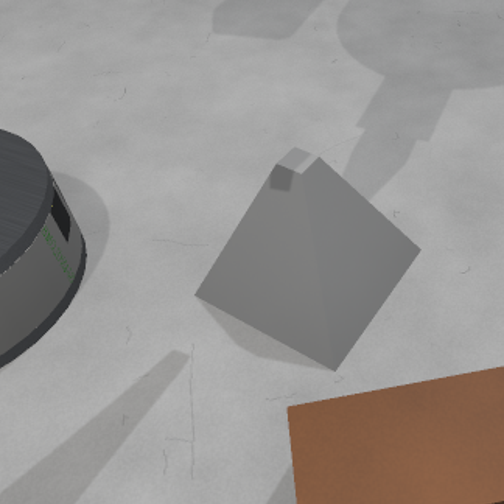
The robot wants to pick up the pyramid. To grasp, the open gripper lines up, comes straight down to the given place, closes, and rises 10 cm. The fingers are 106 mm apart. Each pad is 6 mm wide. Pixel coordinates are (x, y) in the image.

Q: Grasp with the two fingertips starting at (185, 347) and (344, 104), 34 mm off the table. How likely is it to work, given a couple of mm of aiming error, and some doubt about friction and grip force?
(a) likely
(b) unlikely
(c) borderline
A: c
